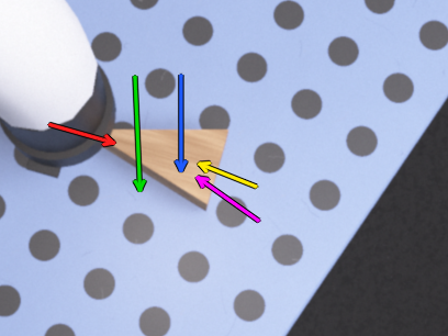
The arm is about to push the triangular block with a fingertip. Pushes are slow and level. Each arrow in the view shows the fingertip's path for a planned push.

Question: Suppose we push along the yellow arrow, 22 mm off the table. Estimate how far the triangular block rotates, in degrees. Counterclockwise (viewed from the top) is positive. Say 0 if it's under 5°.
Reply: 0
